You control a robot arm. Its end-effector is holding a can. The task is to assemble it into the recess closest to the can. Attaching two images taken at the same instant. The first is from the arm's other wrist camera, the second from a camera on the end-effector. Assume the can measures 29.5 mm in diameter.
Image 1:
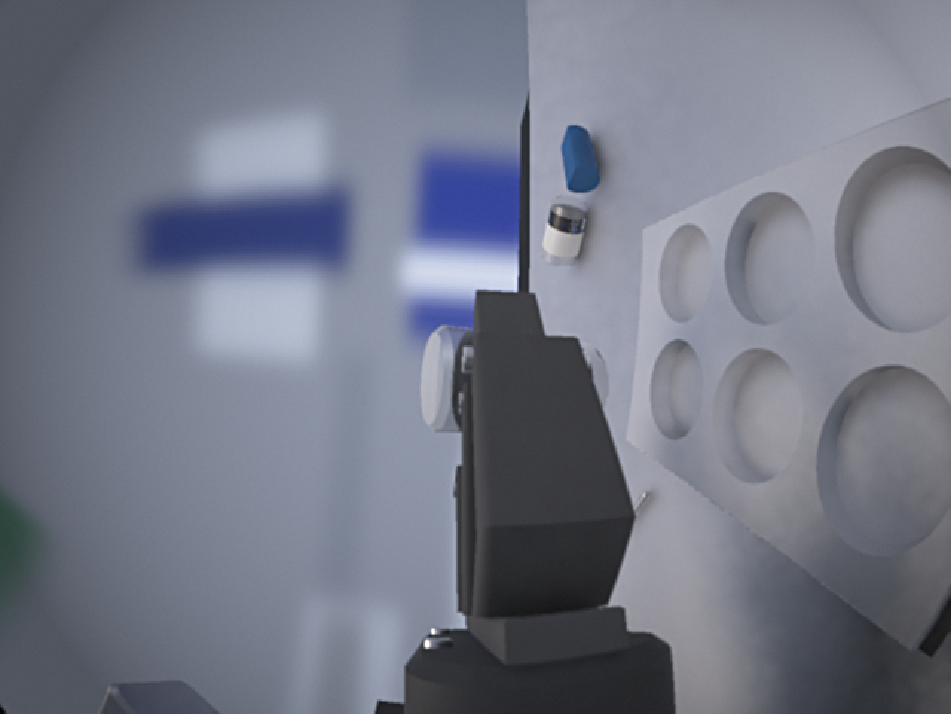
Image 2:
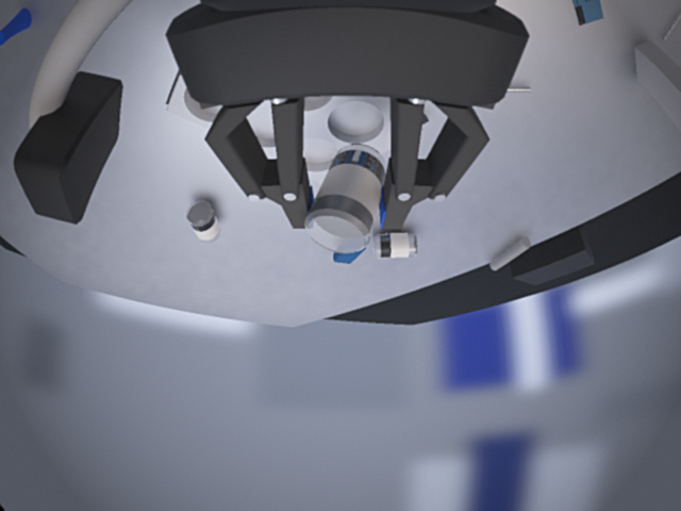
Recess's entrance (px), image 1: [674, 389]
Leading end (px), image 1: [584, 387]
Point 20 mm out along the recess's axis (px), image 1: [625, 387]
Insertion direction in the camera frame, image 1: [1.00, 0.07, 0.07]
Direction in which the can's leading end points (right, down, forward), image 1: [0.93, 0.09, 0.36]
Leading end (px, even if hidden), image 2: [361, 163]
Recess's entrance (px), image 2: [355, 123]
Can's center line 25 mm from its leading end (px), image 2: [350, 193]
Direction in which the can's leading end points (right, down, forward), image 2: [0.25, -0.81, 0.53]
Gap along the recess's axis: 34.4 mm
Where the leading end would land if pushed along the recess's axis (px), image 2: [359, 124]
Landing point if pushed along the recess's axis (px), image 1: [670, 391]
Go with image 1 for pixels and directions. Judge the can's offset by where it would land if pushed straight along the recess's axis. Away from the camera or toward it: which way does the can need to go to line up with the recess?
toward
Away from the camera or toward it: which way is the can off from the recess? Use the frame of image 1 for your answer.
away
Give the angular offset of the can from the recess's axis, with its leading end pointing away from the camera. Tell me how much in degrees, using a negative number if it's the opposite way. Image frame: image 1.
17.5
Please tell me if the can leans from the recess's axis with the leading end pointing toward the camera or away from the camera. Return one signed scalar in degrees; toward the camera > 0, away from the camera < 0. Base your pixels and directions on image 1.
-17.5
